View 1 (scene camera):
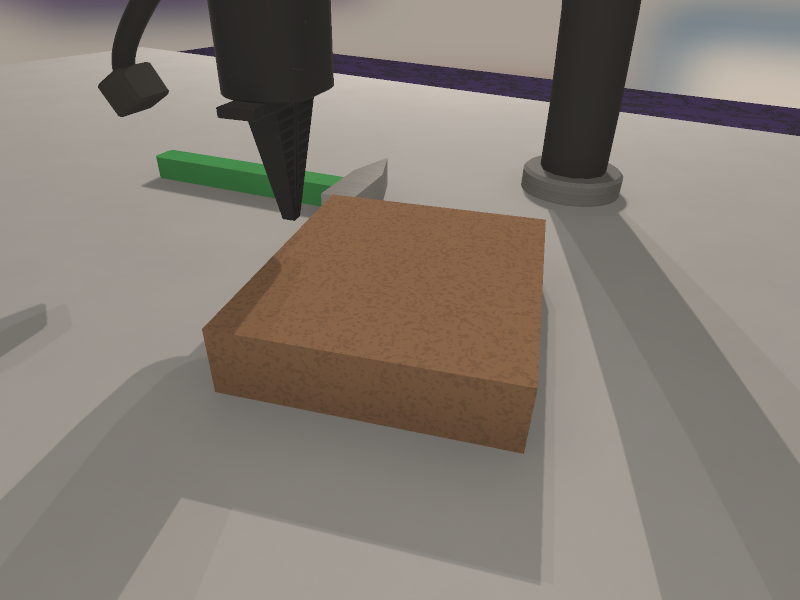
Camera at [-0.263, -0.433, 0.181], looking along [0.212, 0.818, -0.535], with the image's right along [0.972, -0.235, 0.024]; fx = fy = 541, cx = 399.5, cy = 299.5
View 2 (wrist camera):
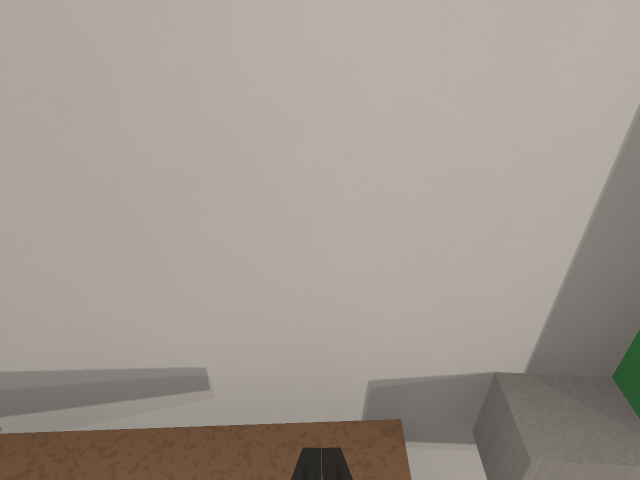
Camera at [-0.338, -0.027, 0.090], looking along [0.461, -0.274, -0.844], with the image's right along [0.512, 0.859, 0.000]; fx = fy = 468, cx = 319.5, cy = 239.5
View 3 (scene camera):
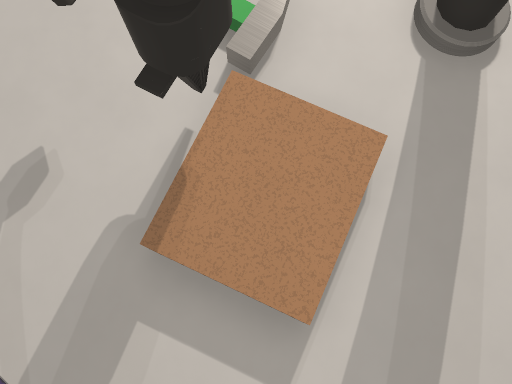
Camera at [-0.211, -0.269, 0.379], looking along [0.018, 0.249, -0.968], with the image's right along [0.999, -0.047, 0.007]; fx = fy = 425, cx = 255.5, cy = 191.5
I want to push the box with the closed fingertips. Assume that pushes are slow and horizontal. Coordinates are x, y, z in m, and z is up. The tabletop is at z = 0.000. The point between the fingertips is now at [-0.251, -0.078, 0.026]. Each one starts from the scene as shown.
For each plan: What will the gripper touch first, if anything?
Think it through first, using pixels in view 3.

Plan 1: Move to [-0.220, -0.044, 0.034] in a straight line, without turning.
Path of the gripper's tip: [199, 87] to [232, 48]
Height above the table: 0.026 m to 0.034 m
Nothing is in the way.
Answer: Nothing

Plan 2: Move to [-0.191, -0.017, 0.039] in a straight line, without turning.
Path of the gripper's tip: [199, 87] to [262, 18]
Height above the table: 0.026 m to 0.039 m
Nothing is in the way.
Answer: Nothing

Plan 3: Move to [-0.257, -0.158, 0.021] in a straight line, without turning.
Path of the gripper's tip: [199, 87] to [194, 174]
Height above the table: 0.026 m to 0.021 m
After 0.043 m, a finger hits the box at [205, 120].
Answer: The box

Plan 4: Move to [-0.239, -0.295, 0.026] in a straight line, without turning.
Path of the gripper's tip: [199, 87] to [218, 337]
Height above the table: 0.026 m to 0.026 m
After 0.033 m, a finger hits the box at [210, 111].
Answer: The box

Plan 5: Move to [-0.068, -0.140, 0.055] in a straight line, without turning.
Path of the gripper's tip: [199, 87] to [420, 130]
Height above the table: 0.026 m to 0.055 m
After 0.018 m, a finger hits the box at [225, 82].
Answer: The box
